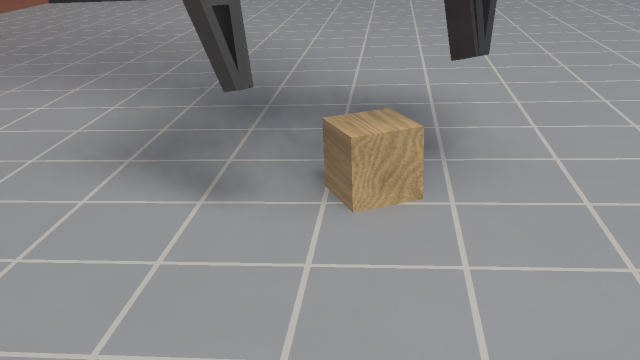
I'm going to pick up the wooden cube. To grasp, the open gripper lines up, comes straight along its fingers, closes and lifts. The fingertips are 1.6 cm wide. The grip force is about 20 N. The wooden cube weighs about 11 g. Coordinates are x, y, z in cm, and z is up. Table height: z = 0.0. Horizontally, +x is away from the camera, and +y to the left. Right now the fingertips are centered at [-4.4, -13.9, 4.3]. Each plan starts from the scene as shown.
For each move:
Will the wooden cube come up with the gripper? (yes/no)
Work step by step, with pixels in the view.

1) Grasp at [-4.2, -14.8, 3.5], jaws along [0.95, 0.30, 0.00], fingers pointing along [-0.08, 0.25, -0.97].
Open fingertips: [348, 72] and [445, 125]
Their height above the table: 3.5 cm
Way in: clear.
Between the pads: nothing. They close 0.7 cm short of it.
Answer: no

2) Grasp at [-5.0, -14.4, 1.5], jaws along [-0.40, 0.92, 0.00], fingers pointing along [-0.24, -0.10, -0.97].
Open fingertips: [266, 178] and [475, 137]
Their height above the table: 1.5 cm
Way in: clear.
The fingers overlap it by 1.4 cm from their tips.
Width at the pads: 2.6 cm
Once gripped, the pads press on it head-on.
Weight: about 11 g
Center of mass: [371, 157]
The pads can hold that.
Answer: yes

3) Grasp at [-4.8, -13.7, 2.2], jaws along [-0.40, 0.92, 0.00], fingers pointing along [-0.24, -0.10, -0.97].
Open fingertips: [246, 156] and [458, 118]
Their height above the table: 2.2 cm
Way in: clear.
The fingers overlap it by 0.7 cm from their tips.
Width at the pads: 2.6 cm
Once gripped, the pads press on it head-on.
Weight: about 11 g
Center of mass: [371, 157]
The pads can hold that.
Answer: yes

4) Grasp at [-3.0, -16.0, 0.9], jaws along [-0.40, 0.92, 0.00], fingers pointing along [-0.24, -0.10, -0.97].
Open fingertips: [317, 170] and [504, 134]
Their height above the table: 0.9 cm
Way in: clear.
The fingers overlap it by 1.8 cm from their tips.
Width at the pads: 2.7 cm
Once gripped, the pads press on it head-on.
Weight: about 11 g
Center of mass: [371, 157]
The pads can hold that.
Answer: yes

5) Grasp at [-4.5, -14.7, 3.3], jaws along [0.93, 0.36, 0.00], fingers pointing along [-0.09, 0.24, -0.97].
Open fingertips: [340, 79] and [452, 133]
Their height above the table: 3.3 cm
Way in: clear.
Between the pads: nothing. They close 0.5 cm short of it.
Answer: no

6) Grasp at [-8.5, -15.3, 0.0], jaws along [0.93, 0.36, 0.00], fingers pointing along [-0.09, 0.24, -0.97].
Open fingertips: [362, 192] and [502, 306]
Their height above the table: 0.0 cm
Way in: a finger hits the wooden cube at [394, 115].
Answer: no
